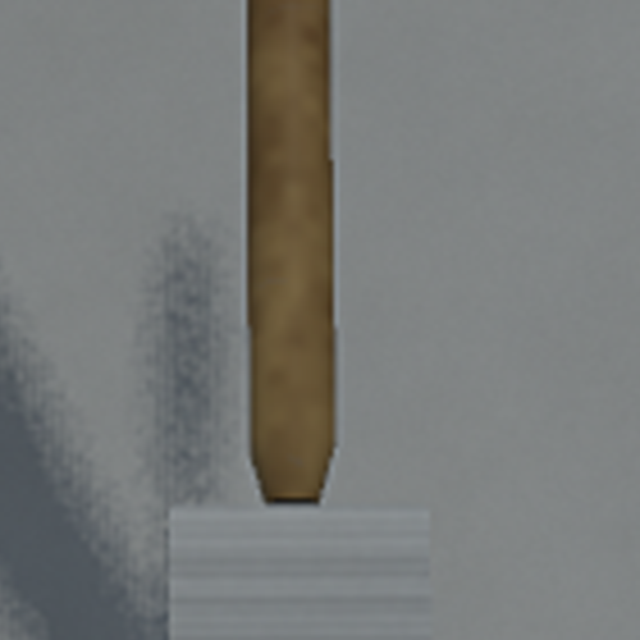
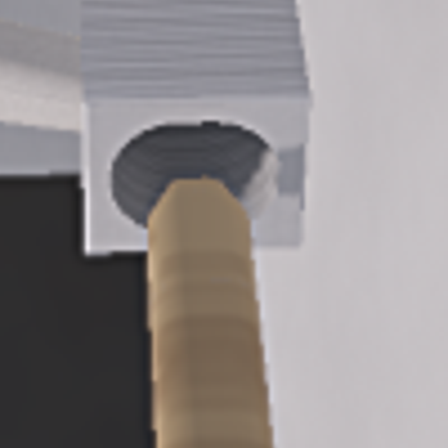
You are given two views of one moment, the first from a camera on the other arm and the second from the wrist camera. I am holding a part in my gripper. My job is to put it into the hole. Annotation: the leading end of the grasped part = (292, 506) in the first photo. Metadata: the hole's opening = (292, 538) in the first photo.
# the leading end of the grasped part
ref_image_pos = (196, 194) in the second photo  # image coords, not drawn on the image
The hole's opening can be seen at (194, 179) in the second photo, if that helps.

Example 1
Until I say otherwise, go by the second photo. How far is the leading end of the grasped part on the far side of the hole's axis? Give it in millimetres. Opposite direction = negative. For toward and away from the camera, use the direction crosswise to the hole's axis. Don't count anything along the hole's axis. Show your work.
The second photo: leading end at (196, 194), hole at (194, 179)
The first photo: leading end at (292, 506), hole at (292, 538)
Let g be the gap along the axis, d the offset away from the second photo's camera, and s the offset to the right in the second photo
s ≈ 0.0 mm
In the second photo it looks 1.2 mm out along the axis: 0.6 g + 0.8 d = 1.2
In the first photo it looks 2.0 mm out along the axis: 0.97 g - 0.03 d - 0.23 s = 2.0
Solving: g = 2.1 mm, d = 0.0 mm
So: 0.0
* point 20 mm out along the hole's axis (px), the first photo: (290, 243)
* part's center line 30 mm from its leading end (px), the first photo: (288, 75)
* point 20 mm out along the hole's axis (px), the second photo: (207, 344)
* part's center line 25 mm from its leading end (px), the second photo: (212, 410)
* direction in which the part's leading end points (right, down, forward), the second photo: [0.00, -0.66, 0.75]
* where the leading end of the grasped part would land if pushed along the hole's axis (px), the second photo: (194, 179)
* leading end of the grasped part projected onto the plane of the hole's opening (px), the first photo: (292, 538)
